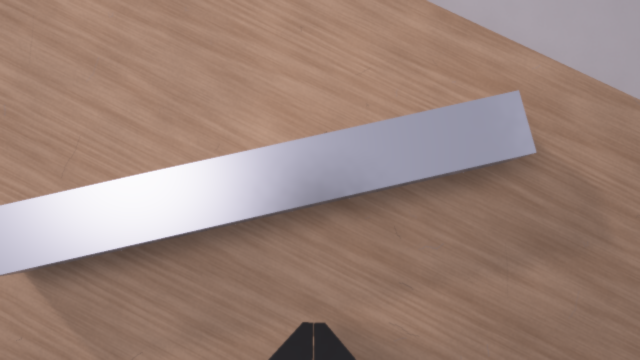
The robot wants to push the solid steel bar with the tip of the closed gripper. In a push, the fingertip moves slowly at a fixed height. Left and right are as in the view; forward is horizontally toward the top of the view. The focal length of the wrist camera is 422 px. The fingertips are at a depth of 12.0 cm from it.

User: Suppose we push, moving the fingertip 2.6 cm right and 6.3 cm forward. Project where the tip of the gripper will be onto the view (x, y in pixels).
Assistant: [400, 118]

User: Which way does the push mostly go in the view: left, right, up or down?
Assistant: up

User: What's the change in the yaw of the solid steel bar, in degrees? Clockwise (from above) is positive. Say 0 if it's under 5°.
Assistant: -15
